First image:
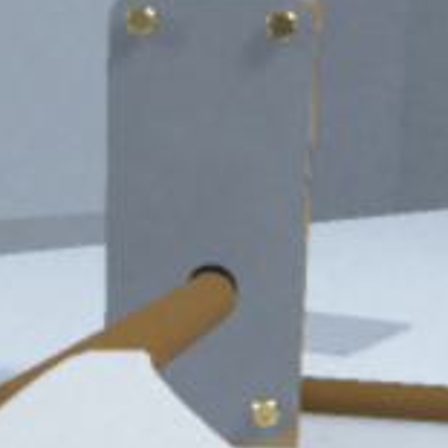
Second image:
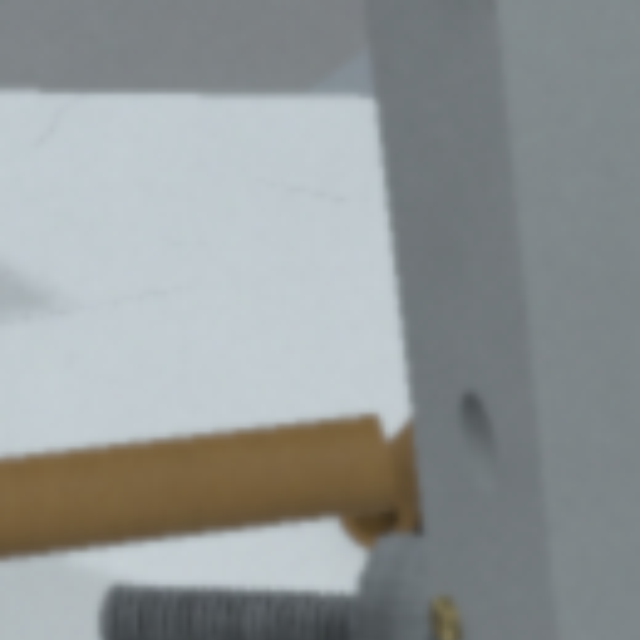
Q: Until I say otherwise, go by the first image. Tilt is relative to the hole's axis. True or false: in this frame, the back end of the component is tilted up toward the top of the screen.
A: True

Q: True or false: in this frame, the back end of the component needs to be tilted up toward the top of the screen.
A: False

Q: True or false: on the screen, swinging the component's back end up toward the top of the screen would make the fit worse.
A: True

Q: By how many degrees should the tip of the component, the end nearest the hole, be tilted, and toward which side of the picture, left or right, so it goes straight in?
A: 7° to the left

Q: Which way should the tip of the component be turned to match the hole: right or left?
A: Left

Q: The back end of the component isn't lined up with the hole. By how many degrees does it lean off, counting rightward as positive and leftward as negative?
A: -7°
